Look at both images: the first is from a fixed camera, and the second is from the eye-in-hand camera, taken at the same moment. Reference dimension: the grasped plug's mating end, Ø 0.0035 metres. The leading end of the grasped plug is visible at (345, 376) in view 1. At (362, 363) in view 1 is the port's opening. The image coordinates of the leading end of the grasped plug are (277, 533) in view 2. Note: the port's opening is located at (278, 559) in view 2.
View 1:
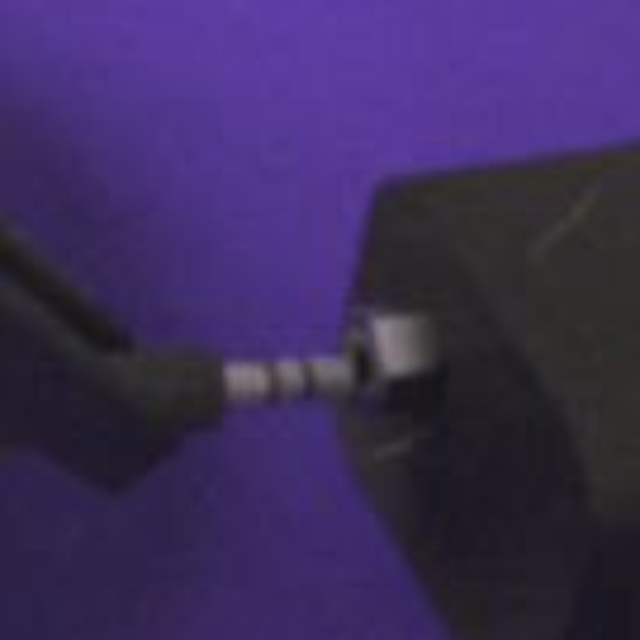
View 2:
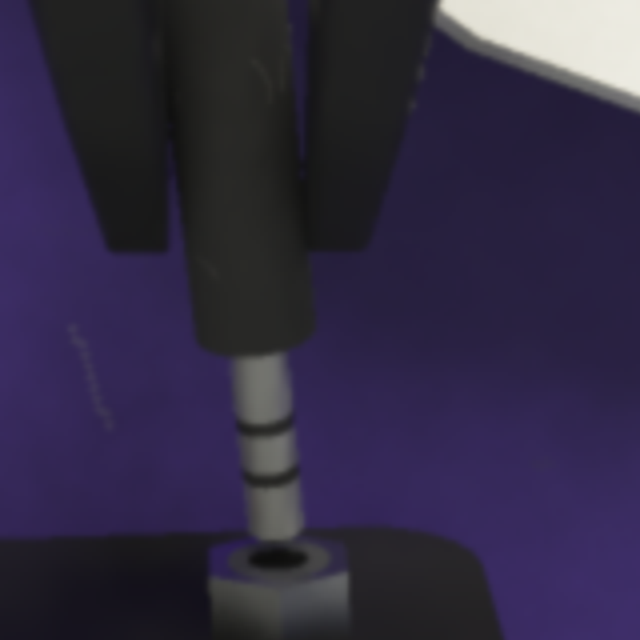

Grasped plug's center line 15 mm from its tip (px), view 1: (195, 389)
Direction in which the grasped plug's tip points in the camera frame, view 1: [0.87, -0.04, 0.48]
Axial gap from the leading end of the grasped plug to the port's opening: 1.3 mm
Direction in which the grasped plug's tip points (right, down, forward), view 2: [0.10, 0.85, 0.52]
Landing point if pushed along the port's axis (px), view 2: (277, 552)
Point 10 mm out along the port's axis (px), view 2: (273, 406)
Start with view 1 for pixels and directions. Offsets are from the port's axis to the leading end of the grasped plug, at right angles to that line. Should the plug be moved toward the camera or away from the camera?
toward the camera
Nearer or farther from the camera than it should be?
farther
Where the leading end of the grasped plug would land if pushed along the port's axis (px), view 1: (360, 374)
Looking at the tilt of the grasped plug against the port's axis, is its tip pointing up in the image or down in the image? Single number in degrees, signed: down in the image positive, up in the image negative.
+4
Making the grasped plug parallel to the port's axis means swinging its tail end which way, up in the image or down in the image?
Down
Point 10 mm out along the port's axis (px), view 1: (254, 381)
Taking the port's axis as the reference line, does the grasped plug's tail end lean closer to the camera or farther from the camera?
Closer
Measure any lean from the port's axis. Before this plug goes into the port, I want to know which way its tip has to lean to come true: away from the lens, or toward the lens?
Toward the lens
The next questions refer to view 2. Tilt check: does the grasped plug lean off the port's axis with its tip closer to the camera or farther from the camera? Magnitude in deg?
Farther, 9°
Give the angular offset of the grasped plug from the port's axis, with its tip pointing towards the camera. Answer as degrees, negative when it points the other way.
-9
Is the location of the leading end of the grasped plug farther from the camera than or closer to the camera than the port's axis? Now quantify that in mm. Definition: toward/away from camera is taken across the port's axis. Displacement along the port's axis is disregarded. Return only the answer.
Farther, 1.2 mm
